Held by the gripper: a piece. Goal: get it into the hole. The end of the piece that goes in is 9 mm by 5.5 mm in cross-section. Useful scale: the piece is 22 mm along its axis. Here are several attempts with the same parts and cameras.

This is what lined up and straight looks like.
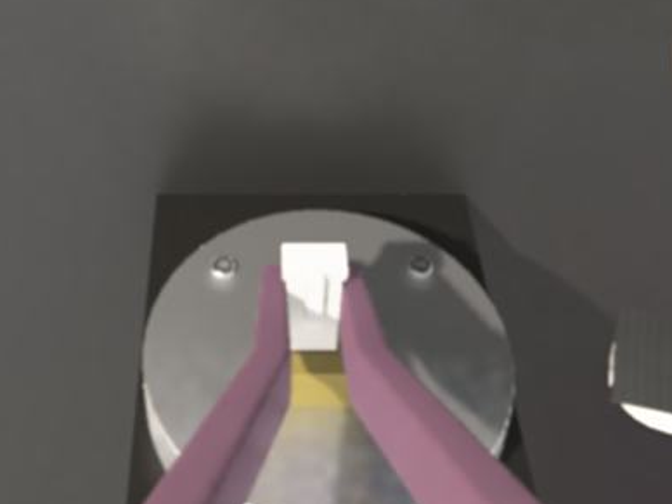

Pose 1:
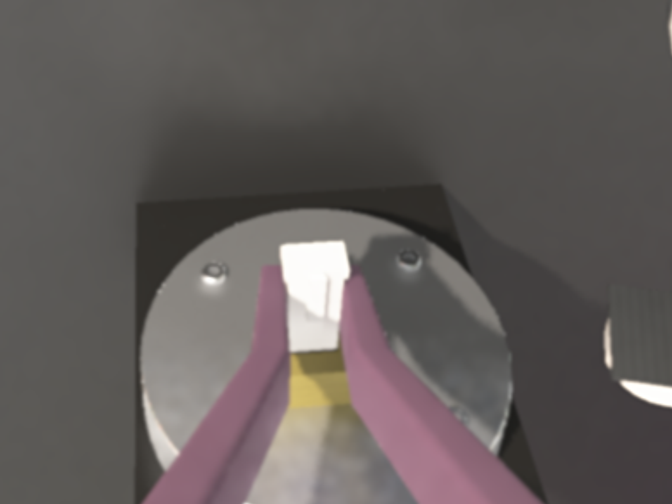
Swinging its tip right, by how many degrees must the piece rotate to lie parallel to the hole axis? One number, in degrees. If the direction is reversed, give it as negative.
0
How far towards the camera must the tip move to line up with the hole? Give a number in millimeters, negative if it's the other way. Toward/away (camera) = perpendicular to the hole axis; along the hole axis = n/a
0.0
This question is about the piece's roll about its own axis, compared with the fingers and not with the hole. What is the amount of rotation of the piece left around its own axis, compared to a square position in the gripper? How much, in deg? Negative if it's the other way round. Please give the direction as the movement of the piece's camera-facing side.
-5
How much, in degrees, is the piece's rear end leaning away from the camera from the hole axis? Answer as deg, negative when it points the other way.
0
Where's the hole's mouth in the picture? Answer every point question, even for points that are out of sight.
[309, 338]
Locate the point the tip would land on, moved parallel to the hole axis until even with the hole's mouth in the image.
[309, 338]
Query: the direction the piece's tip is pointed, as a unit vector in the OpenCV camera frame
[0.00, 0.80, 0.59]

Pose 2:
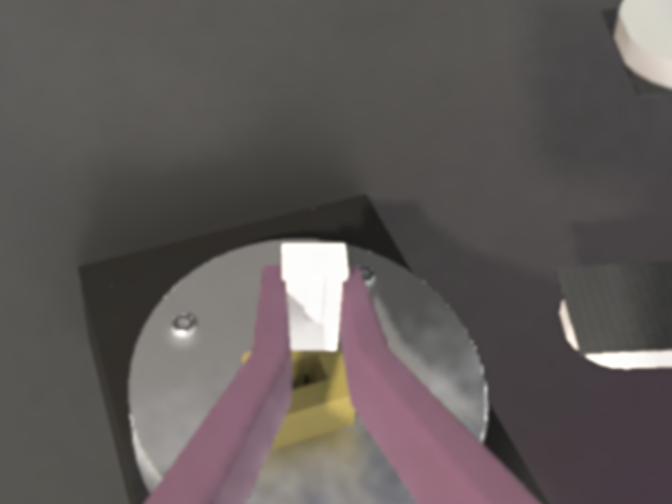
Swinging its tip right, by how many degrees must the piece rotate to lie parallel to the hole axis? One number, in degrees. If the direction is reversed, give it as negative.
0
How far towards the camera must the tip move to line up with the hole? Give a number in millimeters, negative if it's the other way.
0.2
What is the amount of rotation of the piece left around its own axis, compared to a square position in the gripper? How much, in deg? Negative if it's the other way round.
0
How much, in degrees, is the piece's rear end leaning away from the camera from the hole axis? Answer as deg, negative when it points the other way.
0
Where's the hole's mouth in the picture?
[299, 373]
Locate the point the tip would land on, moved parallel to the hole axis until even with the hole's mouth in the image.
[307, 372]
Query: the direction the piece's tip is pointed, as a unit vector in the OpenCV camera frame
[0.00, 0.80, 0.59]

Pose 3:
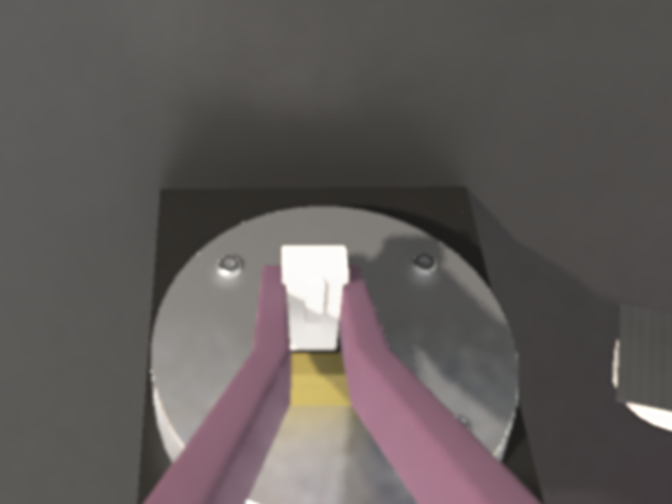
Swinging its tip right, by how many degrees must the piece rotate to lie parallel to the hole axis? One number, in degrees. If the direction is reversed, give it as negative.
0
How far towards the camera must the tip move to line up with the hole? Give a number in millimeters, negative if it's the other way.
-0.7
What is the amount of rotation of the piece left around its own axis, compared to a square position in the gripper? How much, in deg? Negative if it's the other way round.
0
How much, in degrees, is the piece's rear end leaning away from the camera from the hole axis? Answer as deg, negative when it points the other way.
-1
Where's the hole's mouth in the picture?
[316, 339]
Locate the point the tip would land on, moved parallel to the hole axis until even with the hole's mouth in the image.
[308, 341]
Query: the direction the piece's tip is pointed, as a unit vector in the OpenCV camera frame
[0.00, 0.77, 0.63]
